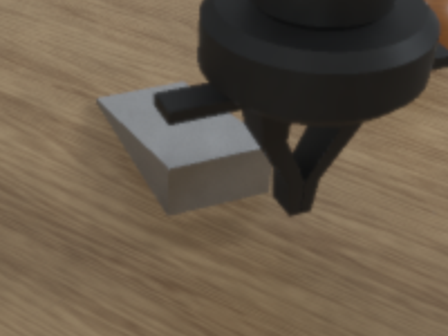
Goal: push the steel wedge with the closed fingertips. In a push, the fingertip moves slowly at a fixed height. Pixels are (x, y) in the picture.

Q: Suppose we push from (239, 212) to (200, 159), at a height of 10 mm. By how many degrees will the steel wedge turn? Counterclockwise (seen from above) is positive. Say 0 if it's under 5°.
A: 0
